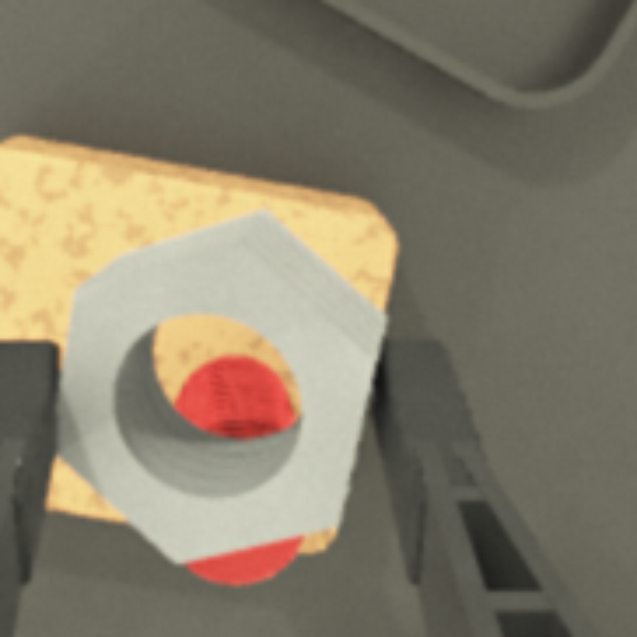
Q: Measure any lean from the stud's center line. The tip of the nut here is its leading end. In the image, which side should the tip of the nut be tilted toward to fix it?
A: Left
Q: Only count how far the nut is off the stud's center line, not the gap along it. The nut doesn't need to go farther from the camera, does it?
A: Yes, it does.
